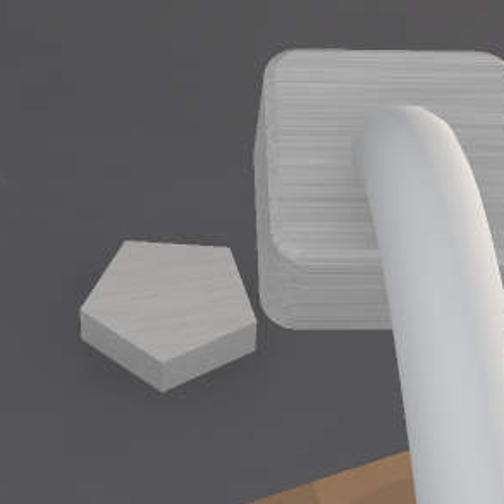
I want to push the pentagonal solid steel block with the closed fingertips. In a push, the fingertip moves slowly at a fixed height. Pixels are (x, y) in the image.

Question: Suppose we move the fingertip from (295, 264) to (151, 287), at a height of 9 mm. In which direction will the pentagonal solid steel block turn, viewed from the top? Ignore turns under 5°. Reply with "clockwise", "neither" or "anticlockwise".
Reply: anticlockwise
